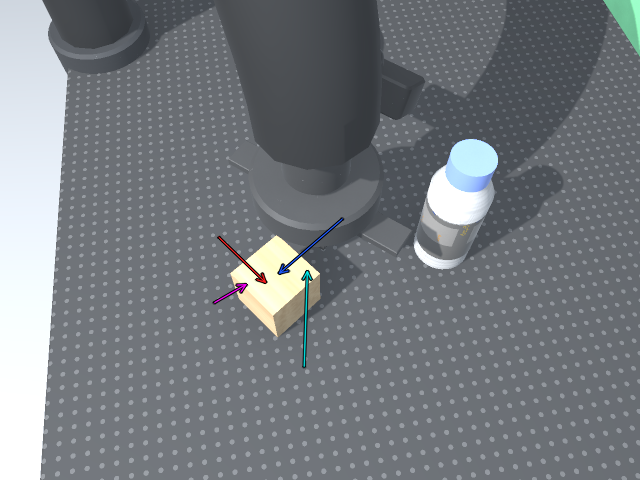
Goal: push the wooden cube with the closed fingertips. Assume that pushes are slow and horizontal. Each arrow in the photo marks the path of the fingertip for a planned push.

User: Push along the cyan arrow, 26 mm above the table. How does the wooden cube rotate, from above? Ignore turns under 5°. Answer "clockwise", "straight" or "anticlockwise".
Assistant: anticlockwise
